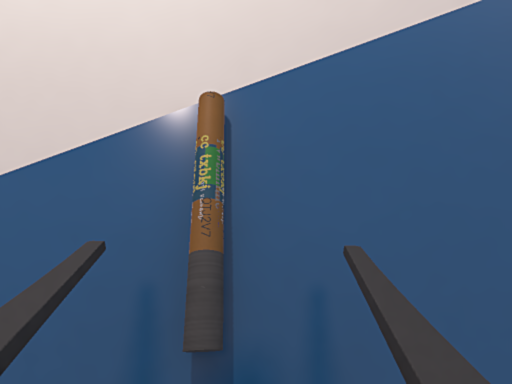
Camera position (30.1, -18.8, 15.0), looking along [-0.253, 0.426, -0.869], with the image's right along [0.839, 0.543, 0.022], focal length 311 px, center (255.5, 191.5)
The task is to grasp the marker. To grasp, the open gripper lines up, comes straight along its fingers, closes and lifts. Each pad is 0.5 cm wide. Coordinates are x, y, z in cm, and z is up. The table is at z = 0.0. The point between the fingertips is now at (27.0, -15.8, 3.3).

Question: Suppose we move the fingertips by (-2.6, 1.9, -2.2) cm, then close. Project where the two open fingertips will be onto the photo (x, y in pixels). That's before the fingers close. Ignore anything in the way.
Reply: (114, 201) and (300, 205)

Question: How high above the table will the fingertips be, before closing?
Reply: 1.2 cm

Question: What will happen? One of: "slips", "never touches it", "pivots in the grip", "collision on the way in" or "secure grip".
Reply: secure grip
